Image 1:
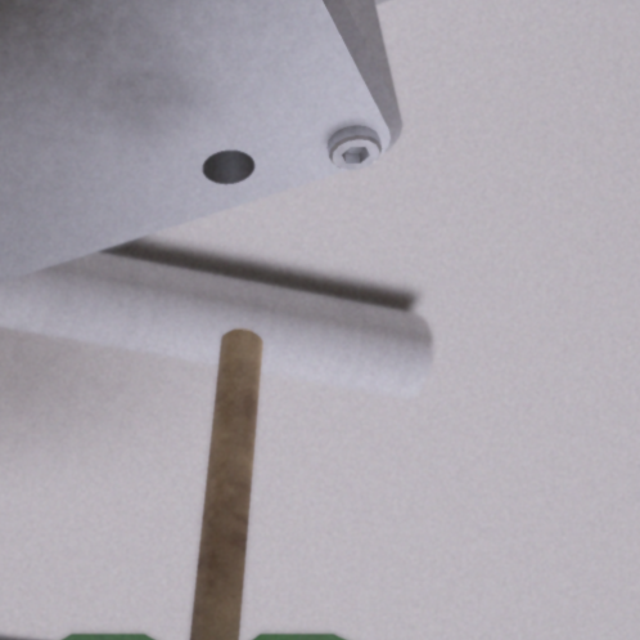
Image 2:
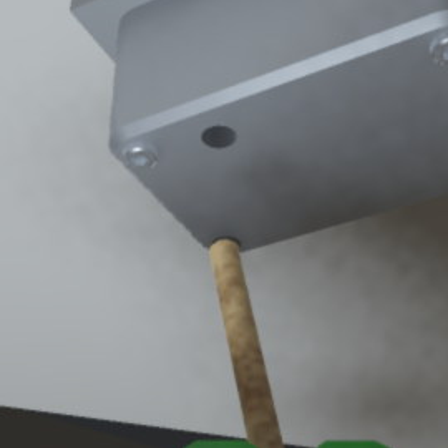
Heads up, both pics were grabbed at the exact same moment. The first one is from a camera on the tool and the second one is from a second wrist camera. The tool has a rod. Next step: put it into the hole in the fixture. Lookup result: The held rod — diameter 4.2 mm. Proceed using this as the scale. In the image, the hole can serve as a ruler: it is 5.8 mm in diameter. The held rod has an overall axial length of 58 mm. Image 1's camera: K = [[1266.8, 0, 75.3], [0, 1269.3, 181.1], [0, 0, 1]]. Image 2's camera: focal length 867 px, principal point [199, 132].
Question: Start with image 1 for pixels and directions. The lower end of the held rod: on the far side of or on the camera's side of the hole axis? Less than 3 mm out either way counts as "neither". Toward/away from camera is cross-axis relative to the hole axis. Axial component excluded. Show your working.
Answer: Image 1: tip at [242, 335], hole at [228, 167]
Image 2: tip at [222, 245], hole at [218, 137]
Let g be the gap along the axis, d the offset away from image 1's camera, and s the offset to the right in image 1
s ≈ -0.3 mm
In image 1 it looks 16.6 mm out along the axis: 0.76 g + 0.65 d = 16.6
In image 2 it looks 15.7 mm out along the axis: 0.77 g - 0.64 d + 0.08 s = 15.7
Solving: g = 21.1 mm, d = 0.8 mm
=> neither

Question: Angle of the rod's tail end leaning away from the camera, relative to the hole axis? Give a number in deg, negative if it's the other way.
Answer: 0

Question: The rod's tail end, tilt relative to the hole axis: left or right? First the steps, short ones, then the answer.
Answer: Tip at [242, 335]
20 mm back along its center line: [224, 526]
If it were straight, that would be at [262, 526]
The difference has a component of 37.1 px left
At about 11.37 px/mm, that's 37.1 / 11.37 = 3.3 mm
Its tail end leans asin(3.3 / 20) = 9° that way, so its tip points right
=> left

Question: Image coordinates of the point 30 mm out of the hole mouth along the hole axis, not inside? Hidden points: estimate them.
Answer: [253, 410]

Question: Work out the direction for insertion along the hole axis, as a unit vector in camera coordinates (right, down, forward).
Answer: [0.00, -0.76, 0.65]

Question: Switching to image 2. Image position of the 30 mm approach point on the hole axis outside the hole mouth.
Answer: [222, 301]

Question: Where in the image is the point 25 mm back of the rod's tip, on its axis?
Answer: [257, 406]

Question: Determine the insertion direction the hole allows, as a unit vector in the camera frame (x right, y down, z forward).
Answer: [0.00, -0.76, 0.65]

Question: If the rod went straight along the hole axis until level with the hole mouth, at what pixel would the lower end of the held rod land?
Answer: [220, 133]

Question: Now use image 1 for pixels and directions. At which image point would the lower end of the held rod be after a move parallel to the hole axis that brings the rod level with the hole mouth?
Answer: [226, 172]

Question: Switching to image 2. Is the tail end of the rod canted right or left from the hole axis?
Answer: right

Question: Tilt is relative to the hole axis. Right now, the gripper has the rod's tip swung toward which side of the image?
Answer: Left
